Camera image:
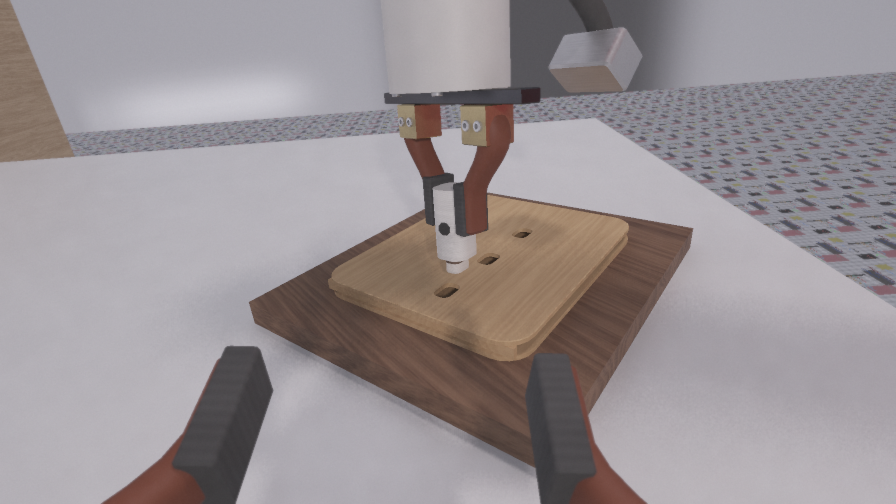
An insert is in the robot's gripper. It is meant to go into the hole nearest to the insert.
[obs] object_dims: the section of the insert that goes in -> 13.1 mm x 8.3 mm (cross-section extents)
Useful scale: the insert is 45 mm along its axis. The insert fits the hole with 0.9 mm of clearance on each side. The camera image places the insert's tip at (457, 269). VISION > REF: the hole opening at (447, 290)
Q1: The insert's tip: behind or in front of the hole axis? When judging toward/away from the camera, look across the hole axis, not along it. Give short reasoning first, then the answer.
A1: Tip at (457, 269), hole at (447, 290)
Gap along the axis ≈ 8.6 mm
Pushed straight in, it lands at (458, 283)
Its miss has a component of 6.2 px away from the viewer
Scale that way ≈ 0.96 px/mm
Offset = 6.2 / 0.96 = 6.5 mm
Final answer: behind
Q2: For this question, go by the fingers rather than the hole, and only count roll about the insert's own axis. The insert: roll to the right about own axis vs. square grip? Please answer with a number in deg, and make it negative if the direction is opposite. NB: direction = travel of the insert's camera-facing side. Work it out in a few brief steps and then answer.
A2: Across its tip, its midline runs from (451, 267) to (464, 270)
Square in the fingers, that would run from (453, 267) to (462, 271)
So it's rolled about 20° to the right
Final answer: +20
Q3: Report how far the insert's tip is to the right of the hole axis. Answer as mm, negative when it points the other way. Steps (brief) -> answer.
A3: Tip at (457, 269), hole at (447, 290)
Gap along the axis ≈ 8.6 mm
Pushed straight in, it lands at (458, 283)
Its miss has a component of 12.3 px to the right
Scale that way ≈ 1.88 px/mm
Offset = 12.3 / 1.88 = 6.5 mm
Final answer: +6.5
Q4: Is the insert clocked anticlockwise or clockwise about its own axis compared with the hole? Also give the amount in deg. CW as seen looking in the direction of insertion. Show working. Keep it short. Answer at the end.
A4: Across its tip, its midline runs from (451, 267) to (464, 270)
Matched to the hole, that would run from (452, 267) to (464, 270)
So it's rolled about 2° anticlockwise
Final answer: anticlockwise, 2 deg
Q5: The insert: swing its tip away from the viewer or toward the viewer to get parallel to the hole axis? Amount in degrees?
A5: away, 7 deg
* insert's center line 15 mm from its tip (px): (456, 242)
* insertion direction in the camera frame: [0.07, 0.90, 0.44]
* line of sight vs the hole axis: 59 deg
